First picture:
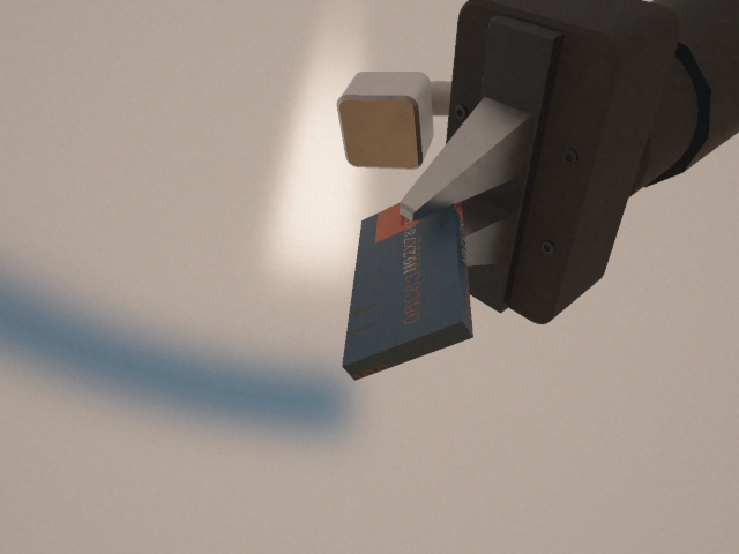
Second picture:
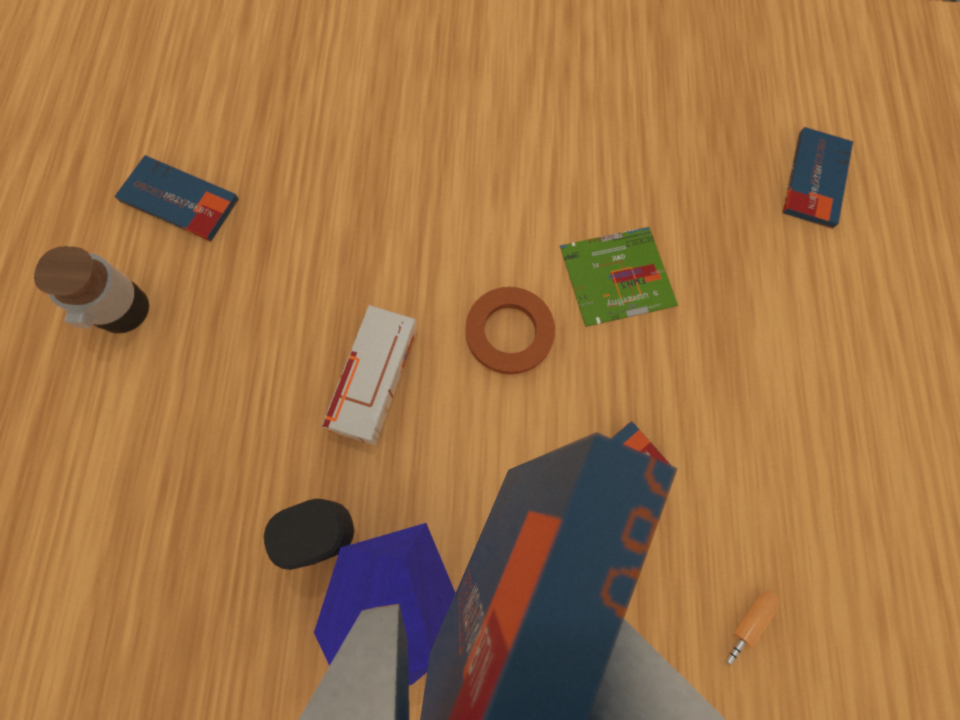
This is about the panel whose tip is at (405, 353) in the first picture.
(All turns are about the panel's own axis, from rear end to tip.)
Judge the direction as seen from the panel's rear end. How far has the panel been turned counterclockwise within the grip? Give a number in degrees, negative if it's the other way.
-32
